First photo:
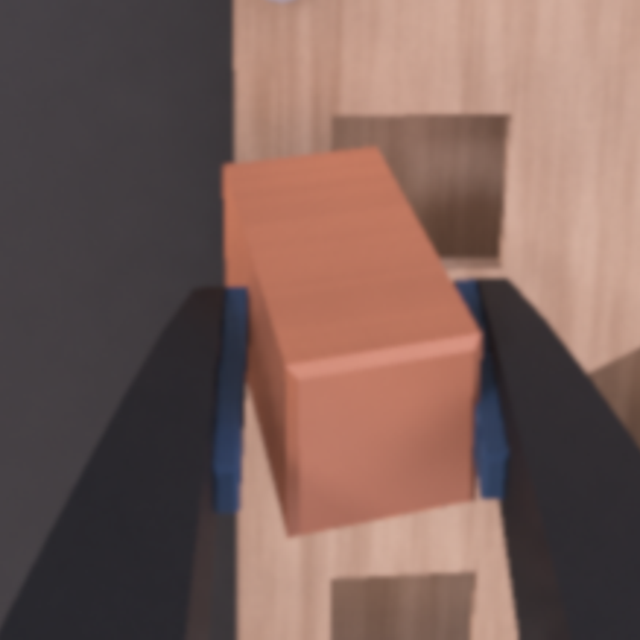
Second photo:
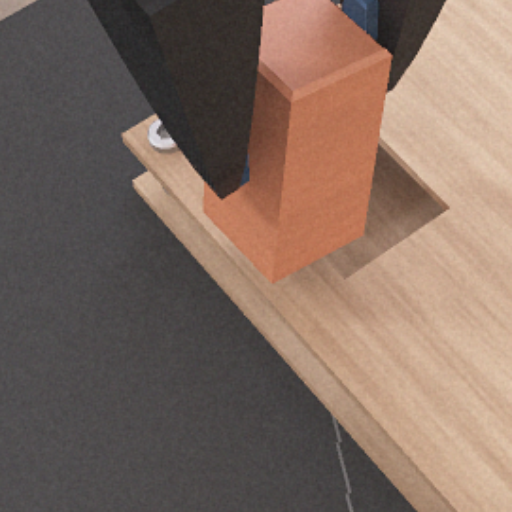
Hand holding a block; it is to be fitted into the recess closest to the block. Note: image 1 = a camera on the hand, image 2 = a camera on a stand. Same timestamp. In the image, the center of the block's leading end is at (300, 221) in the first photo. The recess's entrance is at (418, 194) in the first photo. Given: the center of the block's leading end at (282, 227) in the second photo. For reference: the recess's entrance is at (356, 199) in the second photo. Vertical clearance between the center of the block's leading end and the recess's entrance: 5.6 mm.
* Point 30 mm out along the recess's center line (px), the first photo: (444, 352)
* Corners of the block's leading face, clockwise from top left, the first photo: (230, 167), (366, 151), (366, 272), (233, 291)
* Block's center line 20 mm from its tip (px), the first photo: (337, 317)
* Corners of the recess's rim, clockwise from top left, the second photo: (262, 191), (367, 124), (450, 207), (344, 279)
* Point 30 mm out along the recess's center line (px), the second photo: (352, 85)
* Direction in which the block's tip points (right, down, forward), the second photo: [-0.15, 0.68, 0.71]
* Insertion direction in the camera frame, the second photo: [-0.03, 0.56, 0.82]
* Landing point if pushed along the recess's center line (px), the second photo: (284, 246)
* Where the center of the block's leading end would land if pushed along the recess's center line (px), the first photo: (300, 195)

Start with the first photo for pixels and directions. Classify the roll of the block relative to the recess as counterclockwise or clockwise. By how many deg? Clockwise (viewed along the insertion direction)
1 degree counterclockwise

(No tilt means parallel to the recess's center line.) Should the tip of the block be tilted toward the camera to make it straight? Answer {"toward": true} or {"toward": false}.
{"toward": true}

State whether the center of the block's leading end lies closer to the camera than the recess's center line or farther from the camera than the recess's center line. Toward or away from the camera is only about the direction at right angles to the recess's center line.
Closer

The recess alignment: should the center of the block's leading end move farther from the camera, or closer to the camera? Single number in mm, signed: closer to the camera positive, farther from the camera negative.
-1.3

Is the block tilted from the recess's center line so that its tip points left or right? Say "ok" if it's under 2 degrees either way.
Left

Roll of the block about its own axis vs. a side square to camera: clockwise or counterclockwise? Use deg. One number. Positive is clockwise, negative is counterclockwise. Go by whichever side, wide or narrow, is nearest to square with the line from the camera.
18
